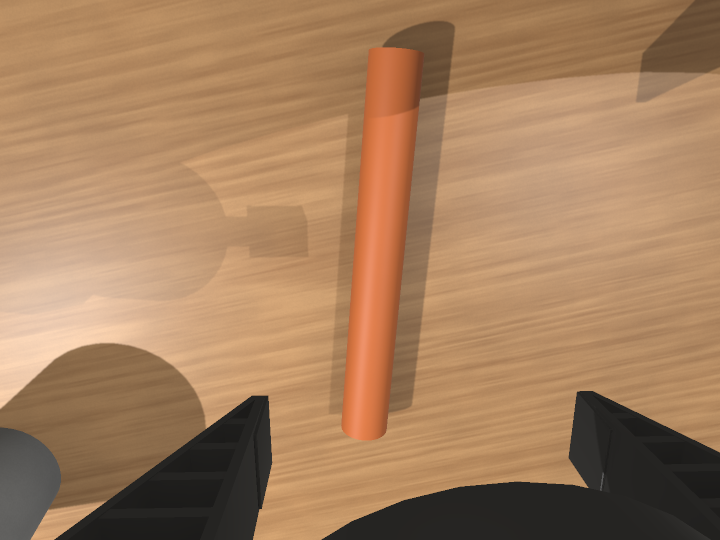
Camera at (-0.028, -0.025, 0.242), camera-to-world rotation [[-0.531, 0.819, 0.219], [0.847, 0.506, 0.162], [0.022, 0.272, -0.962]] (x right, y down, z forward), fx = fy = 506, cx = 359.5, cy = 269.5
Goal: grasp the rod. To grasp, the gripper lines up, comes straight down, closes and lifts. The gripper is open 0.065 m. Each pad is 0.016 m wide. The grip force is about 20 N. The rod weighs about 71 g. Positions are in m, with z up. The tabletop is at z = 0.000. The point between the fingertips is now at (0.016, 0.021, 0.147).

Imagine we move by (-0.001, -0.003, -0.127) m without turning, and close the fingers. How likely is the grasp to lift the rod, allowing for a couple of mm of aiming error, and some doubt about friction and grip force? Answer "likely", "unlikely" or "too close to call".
unlikely
